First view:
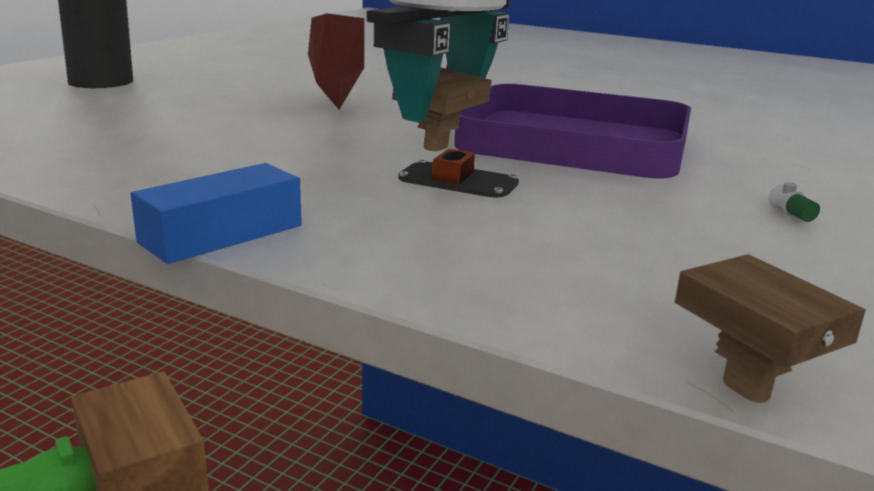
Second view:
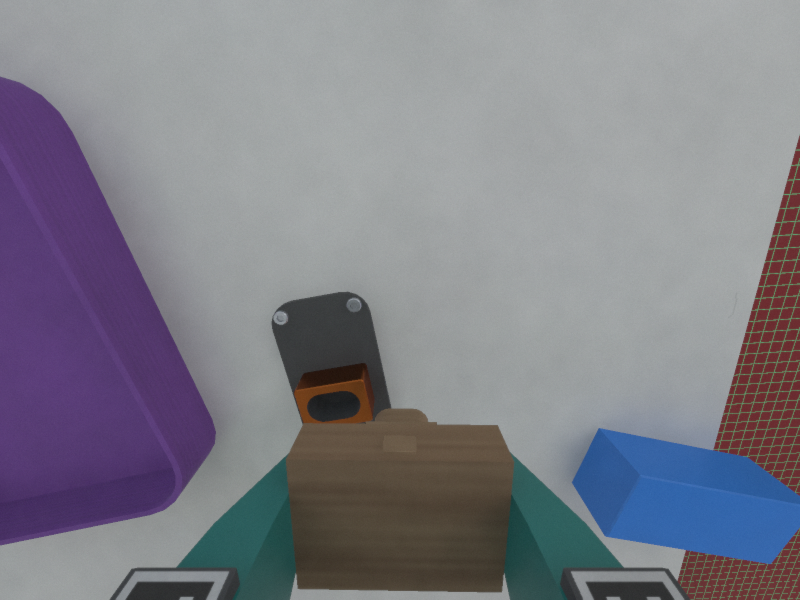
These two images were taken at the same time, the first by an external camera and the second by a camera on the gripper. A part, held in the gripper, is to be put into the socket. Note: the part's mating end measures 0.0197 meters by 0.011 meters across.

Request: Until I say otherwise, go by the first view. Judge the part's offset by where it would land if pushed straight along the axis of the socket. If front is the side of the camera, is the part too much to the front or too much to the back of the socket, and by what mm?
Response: Too much to the front, 24.3 mm.
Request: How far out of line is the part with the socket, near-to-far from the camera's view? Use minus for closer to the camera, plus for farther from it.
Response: -24.3 mm
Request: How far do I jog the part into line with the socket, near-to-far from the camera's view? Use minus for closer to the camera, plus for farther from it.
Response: +24.3 mm
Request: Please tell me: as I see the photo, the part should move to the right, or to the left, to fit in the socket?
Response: To the right
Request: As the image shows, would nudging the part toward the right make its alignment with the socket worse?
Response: No
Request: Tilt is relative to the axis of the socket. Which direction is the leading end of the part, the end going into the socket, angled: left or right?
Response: left
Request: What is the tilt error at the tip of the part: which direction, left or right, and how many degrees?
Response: Left, 5°
